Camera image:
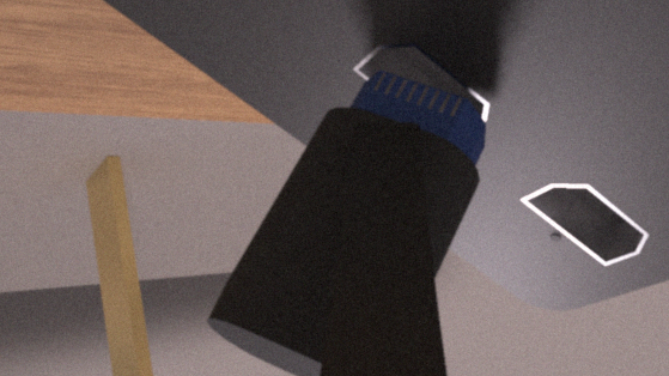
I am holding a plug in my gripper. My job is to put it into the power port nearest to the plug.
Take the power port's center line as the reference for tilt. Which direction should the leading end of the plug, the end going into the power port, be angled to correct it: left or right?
left
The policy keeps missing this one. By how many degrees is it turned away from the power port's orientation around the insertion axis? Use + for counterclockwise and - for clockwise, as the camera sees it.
37°
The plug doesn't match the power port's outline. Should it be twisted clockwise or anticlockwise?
clockwise
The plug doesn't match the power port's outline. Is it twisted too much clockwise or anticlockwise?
anticlockwise
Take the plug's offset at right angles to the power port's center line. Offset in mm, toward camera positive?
0.9 mm
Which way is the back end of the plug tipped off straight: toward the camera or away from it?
The back end is tipped away from the camera.
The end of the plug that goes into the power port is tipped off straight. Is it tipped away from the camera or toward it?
toward
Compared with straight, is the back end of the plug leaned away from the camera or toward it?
Away from the camera
